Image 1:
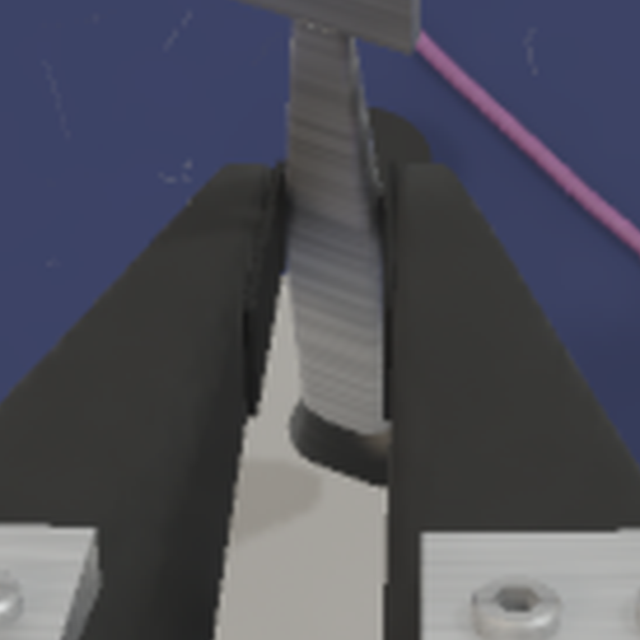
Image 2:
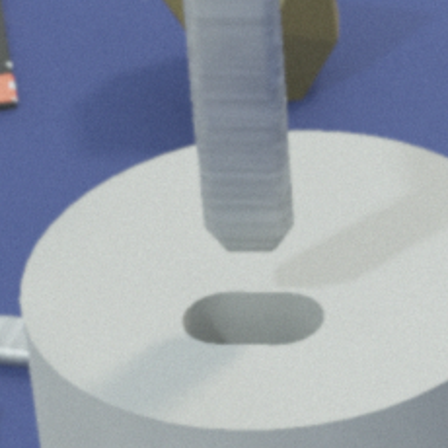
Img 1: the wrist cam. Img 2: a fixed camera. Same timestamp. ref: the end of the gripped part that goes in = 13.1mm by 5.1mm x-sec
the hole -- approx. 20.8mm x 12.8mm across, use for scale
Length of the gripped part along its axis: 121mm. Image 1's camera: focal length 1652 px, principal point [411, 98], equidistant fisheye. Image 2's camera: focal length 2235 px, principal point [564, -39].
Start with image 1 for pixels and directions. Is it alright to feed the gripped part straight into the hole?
Yes. It's lined up and straight, so guide it straight in.
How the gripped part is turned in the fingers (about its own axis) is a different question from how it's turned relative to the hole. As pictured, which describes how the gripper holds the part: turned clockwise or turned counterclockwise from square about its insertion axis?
It's held turned clockwise from square.
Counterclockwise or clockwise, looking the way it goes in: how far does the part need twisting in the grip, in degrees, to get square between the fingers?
counterclockwise, 22 degrees
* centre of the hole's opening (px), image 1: [359, 436]
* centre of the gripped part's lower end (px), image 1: [350, 418]
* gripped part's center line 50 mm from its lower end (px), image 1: [335, 214]
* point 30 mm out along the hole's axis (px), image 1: [353, 332]
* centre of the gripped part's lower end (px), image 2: [250, 246]
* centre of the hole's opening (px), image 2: [253, 317]
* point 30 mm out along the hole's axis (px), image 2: [239, 143]
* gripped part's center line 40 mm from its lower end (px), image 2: [231, 3]
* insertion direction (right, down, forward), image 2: [0.00, 0.89, 0.46]
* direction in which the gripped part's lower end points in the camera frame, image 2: [0.00, 0.89, 0.46]
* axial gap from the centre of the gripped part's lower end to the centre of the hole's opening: 11 mm
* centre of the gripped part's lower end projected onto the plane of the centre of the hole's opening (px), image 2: [255, 306]
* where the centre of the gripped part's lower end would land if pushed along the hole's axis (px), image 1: [352, 452]
